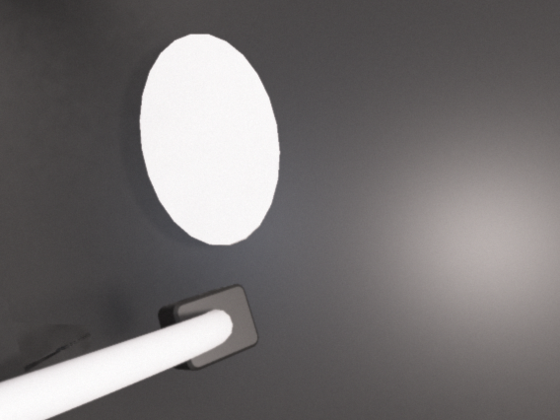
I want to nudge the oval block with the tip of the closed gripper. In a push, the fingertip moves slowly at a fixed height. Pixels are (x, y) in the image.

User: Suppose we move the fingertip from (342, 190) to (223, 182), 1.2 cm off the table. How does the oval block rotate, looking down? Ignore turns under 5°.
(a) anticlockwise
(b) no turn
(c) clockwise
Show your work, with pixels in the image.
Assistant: In the image, it goes mostly left.
The center of mass is at (210, 140).
The push's line passes below the center of mass.
Pushing left, below the center of mass, turns it clockwise.
Answer: c
